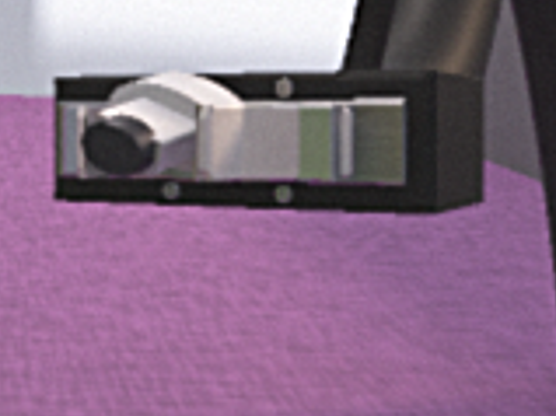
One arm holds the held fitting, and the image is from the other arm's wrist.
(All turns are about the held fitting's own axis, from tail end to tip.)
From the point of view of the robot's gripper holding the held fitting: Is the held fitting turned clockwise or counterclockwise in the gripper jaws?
Counterclockwise
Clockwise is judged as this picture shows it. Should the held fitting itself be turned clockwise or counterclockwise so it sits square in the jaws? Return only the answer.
Counterclockwise
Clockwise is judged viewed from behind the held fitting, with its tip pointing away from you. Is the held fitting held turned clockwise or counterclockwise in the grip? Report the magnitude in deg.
Counterclockwise, 24°
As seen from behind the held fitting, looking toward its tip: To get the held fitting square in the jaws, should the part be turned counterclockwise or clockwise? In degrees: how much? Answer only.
Clockwise, 24°
